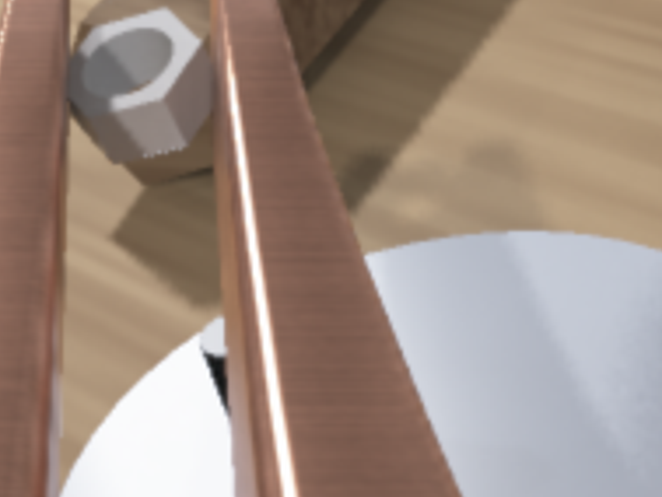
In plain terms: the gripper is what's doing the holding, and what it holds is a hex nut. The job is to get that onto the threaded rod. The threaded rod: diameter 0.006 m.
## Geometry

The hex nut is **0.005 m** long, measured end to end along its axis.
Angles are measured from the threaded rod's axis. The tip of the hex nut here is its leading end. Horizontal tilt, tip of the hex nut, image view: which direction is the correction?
Left
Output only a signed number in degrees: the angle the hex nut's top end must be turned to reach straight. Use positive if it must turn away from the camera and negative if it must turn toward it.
11
